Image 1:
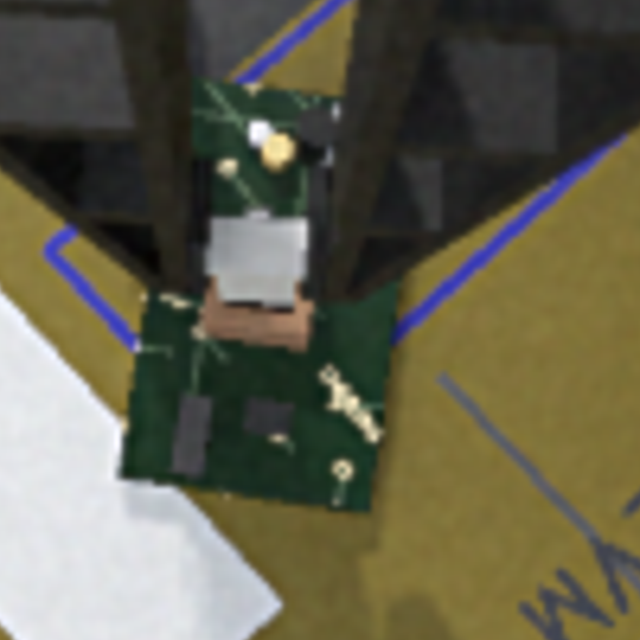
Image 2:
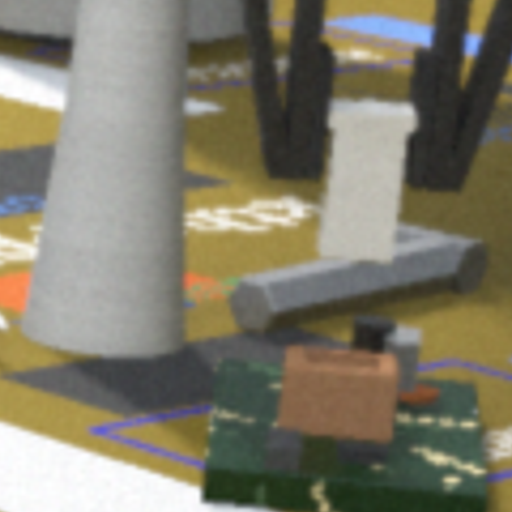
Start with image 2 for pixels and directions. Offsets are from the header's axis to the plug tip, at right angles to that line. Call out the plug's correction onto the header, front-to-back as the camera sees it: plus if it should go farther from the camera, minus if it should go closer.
+2.4 mm

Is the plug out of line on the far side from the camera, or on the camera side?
On the camera side, 2.4 mm.
